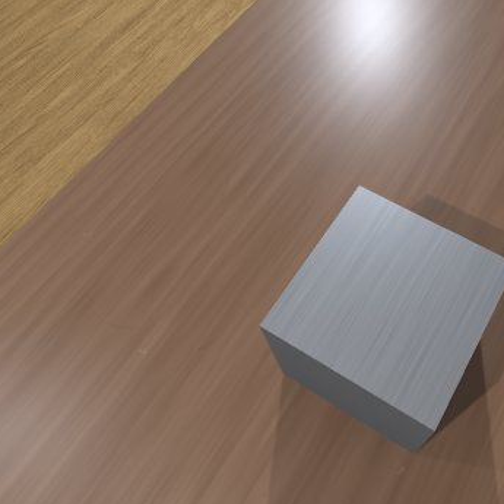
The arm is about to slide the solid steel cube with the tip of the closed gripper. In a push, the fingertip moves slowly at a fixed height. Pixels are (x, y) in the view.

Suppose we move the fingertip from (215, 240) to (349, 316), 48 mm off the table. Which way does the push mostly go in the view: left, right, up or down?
right

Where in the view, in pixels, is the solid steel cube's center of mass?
(387, 324)

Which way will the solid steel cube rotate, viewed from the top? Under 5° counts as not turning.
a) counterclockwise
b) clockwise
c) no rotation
a
